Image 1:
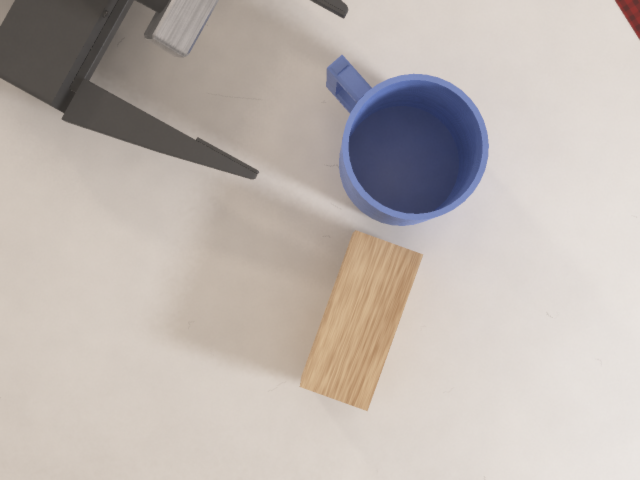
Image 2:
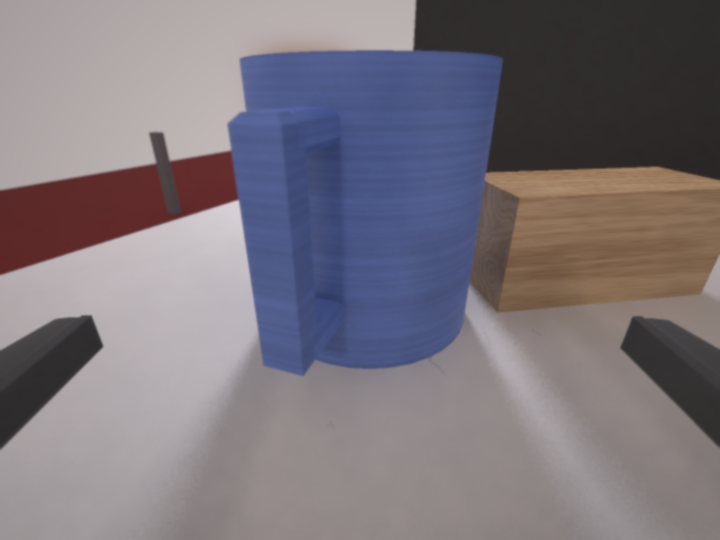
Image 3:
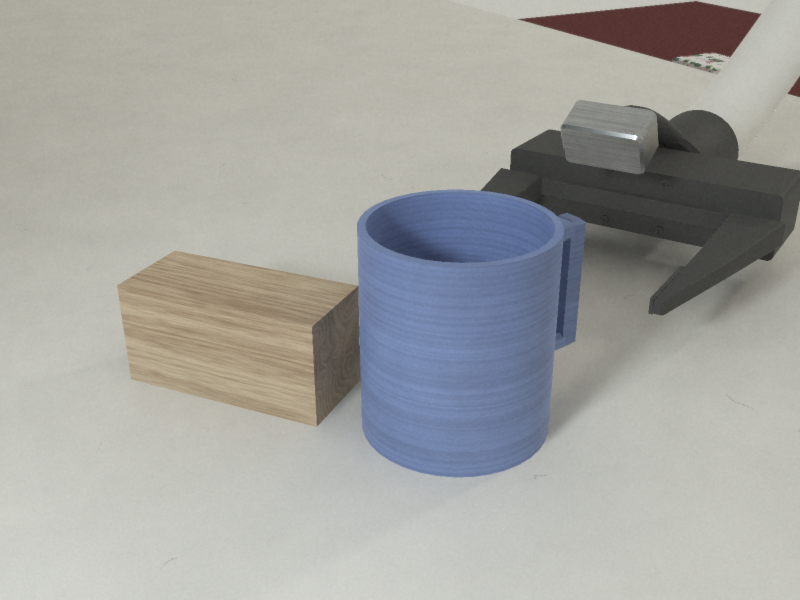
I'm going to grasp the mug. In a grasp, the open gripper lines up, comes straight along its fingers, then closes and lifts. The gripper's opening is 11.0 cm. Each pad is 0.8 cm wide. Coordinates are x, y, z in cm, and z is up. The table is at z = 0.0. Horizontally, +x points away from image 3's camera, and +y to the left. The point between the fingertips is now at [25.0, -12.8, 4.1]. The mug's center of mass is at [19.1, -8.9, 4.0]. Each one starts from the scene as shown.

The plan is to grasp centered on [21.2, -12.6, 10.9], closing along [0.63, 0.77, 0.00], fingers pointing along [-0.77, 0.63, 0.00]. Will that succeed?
No

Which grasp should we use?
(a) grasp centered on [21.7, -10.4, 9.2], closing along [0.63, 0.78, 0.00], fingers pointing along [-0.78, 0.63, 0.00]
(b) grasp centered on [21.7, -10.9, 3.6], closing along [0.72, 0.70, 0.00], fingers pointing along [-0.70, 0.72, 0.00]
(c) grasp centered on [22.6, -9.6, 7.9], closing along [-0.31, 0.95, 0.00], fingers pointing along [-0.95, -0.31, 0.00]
(b)

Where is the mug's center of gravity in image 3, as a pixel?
[467, 338]
